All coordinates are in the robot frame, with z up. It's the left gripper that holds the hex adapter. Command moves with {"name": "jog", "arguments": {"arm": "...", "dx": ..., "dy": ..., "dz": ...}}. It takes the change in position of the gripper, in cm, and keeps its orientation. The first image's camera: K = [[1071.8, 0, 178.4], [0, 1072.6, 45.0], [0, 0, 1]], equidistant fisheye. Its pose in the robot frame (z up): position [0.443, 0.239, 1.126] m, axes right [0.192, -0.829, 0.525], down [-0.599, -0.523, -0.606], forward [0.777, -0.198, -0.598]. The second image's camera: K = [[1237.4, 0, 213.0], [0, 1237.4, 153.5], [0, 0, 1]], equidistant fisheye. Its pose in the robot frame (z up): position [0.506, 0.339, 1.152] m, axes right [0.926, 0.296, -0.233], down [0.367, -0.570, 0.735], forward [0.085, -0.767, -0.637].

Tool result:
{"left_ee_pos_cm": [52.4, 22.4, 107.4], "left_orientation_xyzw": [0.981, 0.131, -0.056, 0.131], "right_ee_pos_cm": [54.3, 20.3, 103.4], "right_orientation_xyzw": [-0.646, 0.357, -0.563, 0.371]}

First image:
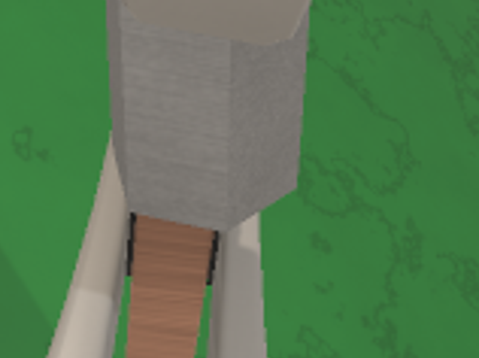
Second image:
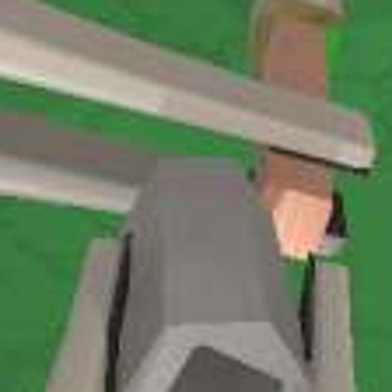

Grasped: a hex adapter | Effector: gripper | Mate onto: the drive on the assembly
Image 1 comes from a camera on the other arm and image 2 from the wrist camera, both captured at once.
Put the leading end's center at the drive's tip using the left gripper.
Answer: {"name": "jog", "arguments": {"arm": "left", "dx": 1.2, "dy": 0.3, "dz": -0.3}}
